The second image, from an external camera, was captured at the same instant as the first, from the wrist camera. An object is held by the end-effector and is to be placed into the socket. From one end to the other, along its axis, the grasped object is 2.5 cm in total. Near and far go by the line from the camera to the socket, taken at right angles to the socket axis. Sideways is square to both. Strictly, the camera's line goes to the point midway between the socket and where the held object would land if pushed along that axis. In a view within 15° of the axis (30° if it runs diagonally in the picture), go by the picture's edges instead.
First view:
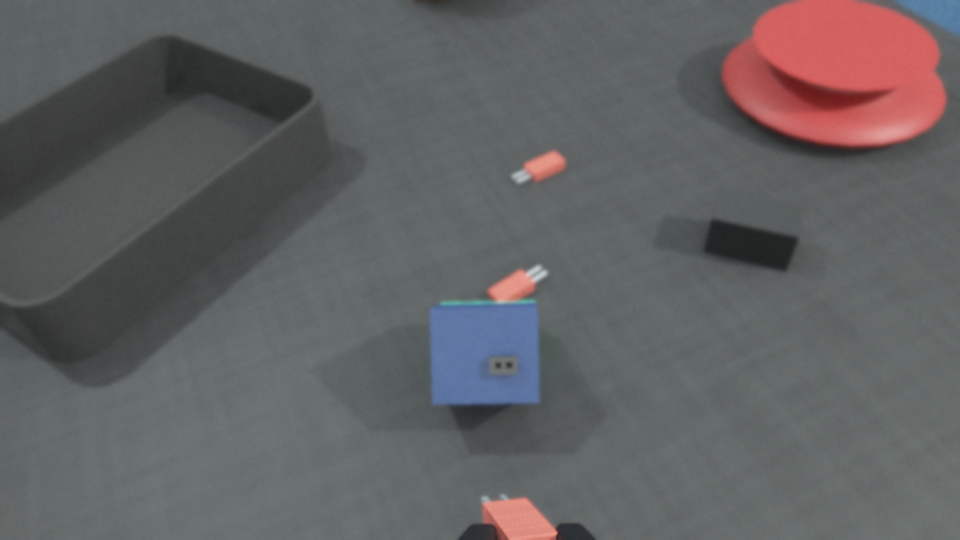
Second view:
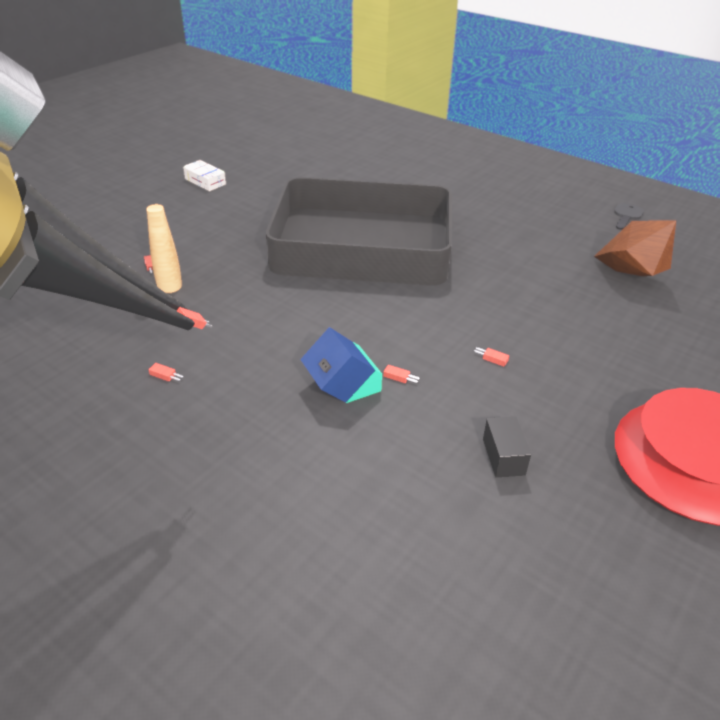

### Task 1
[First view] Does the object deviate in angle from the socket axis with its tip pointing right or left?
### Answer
Left
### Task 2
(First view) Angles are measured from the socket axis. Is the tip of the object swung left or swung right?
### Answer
It's swung left.
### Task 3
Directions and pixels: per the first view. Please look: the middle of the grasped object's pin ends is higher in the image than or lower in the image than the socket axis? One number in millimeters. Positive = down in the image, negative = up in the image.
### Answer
12.8
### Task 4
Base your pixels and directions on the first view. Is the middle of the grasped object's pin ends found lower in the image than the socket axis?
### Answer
Yes
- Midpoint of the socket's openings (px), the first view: (503, 365)
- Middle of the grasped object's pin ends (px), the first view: (493, 498)
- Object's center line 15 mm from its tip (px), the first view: (515, 527)
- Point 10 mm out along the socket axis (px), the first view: (502, 370)
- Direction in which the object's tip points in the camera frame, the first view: [-0.24, -0.02, 0.97]
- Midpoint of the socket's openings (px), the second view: (324, 364)
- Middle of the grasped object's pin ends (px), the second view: (210, 324)
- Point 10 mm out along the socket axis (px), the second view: (314, 359)
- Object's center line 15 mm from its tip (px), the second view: (192, 318)
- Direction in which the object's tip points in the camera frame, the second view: [0.45, 0.16, 0.88]
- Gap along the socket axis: 89.5 mm
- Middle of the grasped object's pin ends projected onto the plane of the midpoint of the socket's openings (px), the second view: (311, 378)
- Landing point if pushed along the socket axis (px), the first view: (503, 406)
